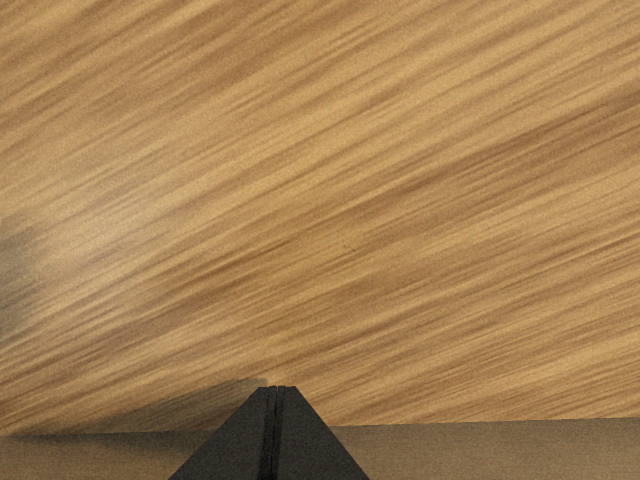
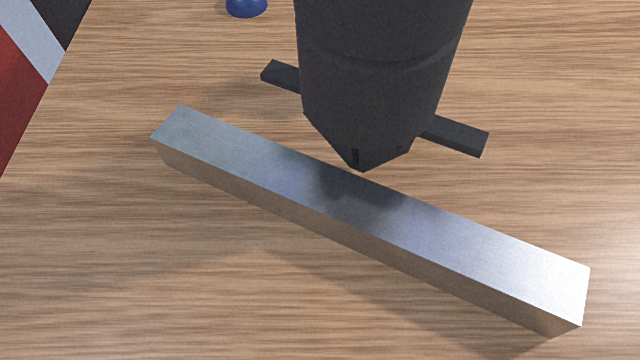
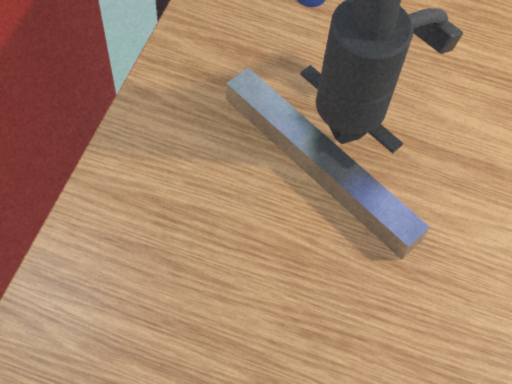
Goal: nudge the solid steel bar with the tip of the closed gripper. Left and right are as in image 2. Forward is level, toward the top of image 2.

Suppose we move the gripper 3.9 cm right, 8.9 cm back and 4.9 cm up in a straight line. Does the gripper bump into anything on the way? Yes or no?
Yes
